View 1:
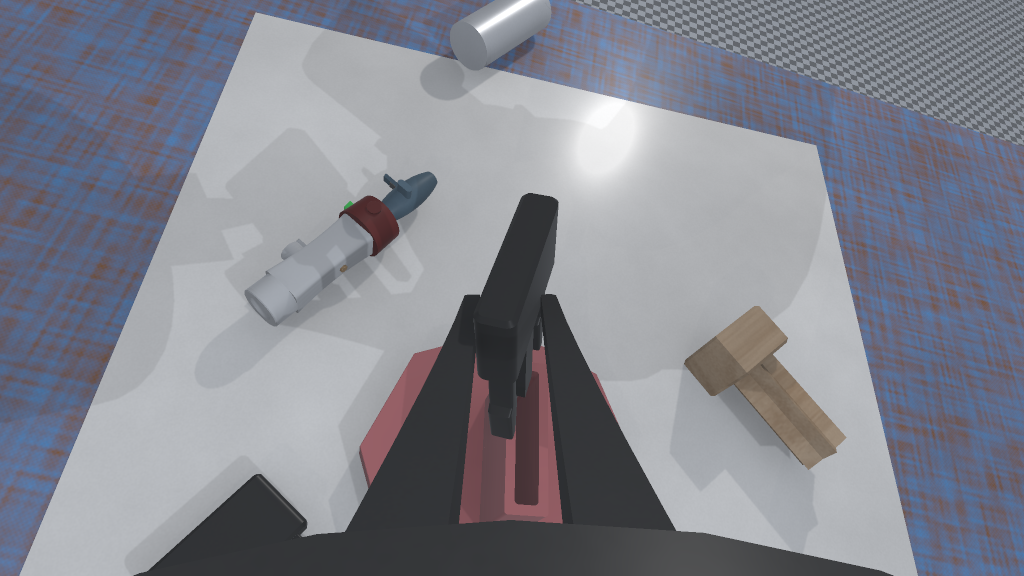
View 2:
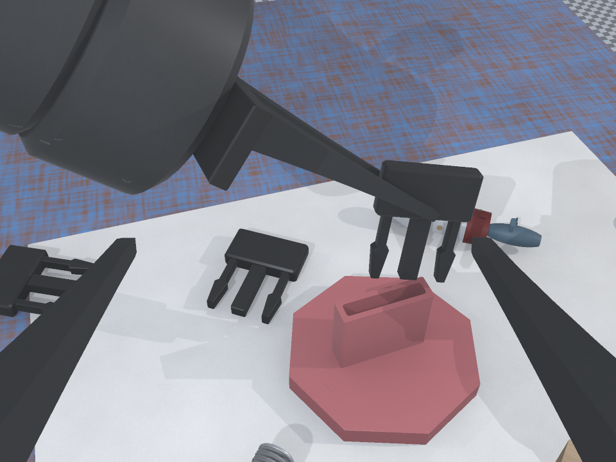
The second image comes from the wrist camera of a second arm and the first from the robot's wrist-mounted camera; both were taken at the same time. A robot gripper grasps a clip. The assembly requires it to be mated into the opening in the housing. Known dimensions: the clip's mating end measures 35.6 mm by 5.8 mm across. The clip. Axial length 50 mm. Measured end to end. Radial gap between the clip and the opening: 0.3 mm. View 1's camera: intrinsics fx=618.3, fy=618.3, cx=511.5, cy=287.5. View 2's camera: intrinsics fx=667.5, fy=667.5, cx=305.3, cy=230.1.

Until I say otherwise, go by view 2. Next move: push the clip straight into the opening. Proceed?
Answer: No. Tilt the clip's rear end 4° left and 18° toward the camera, pivoting on its leading end. Roll it 16° counterclockwise, as seen from its rear end. Shift the clip 8 mm left and 10 mm toward the camera. Then push it straight in.
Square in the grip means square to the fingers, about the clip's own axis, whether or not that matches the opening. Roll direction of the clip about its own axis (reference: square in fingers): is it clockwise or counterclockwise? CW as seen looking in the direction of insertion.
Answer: Clockwise
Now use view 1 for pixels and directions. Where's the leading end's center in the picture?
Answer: (517, 385)
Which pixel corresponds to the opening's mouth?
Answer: (527, 434)
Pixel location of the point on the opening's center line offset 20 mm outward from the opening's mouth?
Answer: (548, 411)
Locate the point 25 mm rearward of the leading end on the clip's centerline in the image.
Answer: (518, 326)
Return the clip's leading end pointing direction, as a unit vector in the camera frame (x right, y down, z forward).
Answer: [0.00, 0.67, 0.74]
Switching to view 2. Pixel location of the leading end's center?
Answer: (406, 276)
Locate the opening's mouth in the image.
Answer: (384, 298)
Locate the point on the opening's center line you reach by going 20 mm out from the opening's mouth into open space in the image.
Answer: (389, 267)
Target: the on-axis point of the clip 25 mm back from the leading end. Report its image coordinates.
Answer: (419, 224)
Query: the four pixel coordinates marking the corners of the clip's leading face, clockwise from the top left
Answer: (368, 270), (441, 275), (444, 282), (370, 278)
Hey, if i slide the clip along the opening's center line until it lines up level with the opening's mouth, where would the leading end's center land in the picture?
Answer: (405, 284)
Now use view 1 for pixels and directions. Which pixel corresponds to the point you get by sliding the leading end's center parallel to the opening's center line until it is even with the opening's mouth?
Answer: (513, 391)
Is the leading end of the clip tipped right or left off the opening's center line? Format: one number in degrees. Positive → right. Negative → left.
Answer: 13
